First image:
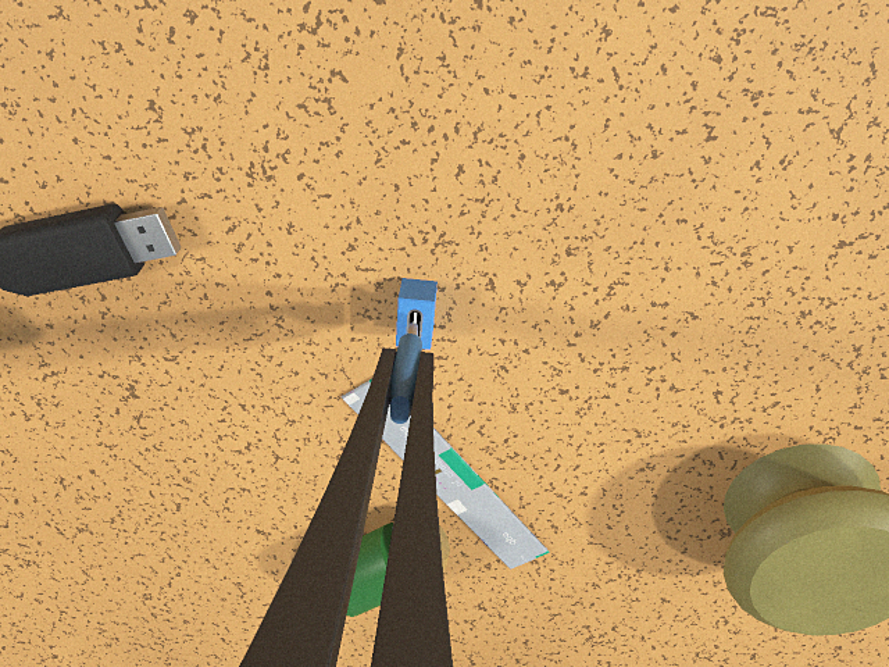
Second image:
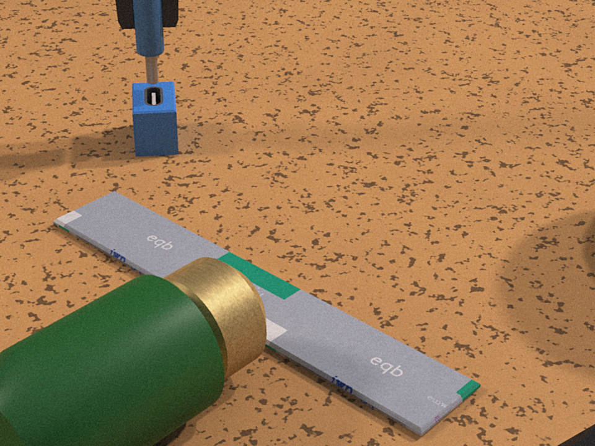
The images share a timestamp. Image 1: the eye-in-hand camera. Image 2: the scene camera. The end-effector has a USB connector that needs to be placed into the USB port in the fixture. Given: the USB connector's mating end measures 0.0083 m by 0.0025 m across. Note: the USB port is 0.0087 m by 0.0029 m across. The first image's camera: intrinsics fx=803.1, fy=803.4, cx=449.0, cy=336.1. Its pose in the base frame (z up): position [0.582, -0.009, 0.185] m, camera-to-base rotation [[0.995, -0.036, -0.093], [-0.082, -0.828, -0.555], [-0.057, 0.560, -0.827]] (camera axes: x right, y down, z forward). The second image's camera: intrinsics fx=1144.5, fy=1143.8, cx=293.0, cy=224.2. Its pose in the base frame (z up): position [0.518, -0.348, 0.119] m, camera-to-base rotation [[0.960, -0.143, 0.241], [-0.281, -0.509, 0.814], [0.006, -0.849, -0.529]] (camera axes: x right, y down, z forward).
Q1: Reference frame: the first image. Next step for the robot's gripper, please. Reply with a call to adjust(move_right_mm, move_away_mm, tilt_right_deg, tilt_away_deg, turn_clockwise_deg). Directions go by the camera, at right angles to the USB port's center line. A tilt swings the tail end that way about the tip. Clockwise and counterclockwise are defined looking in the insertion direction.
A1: adjust(0.0, -0.2, 0, 0, 0)

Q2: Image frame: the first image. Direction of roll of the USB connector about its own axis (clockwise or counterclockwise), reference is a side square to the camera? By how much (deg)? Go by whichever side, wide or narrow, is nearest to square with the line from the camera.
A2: counterclockwise, 5 degrees

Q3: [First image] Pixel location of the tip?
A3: (412, 335)

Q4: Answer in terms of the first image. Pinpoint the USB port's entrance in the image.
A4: (414, 325)

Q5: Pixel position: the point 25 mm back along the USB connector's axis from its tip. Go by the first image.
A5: (402, 396)

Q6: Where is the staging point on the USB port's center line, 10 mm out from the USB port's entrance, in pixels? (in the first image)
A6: (410, 347)

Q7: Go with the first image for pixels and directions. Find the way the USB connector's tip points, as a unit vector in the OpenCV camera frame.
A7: [0.06, -0.56, 0.83]

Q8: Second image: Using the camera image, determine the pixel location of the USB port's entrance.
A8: (153, 96)

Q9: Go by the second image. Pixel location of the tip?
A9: (152, 76)

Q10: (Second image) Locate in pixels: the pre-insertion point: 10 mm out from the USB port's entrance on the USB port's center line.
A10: (150, 53)

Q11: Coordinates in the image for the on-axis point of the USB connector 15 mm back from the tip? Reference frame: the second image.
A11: (148, 11)

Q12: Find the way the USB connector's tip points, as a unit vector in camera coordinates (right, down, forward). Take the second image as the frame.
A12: [0.00, 0.85, 0.53]

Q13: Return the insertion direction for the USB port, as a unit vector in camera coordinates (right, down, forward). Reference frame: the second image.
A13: [-0.01, 0.85, 0.53]

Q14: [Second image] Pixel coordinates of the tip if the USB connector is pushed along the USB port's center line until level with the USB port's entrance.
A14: (153, 96)

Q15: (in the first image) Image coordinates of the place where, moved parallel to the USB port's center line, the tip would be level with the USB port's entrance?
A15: (414, 325)
